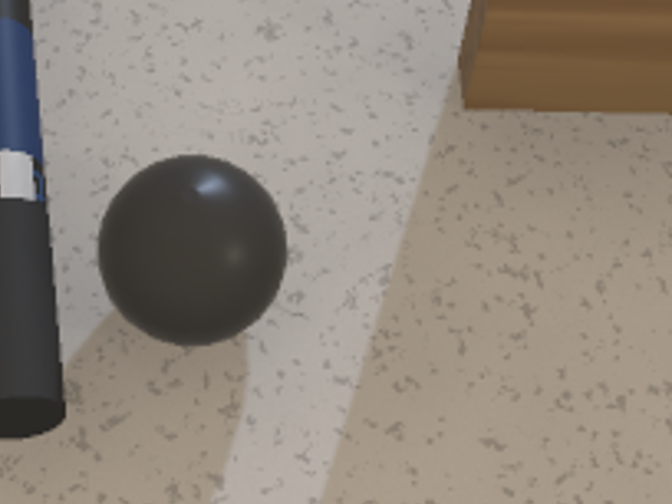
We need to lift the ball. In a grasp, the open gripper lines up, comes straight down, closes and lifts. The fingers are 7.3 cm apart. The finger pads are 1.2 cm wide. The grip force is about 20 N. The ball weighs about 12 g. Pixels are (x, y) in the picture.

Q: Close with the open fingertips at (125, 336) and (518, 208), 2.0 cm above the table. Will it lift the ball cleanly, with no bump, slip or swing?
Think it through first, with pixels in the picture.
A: Way in: clear.
The fingers overlap it by 1.2 cm from their tips.
They only catch its edge, so the first finger pushes it aside.
Answer: No.
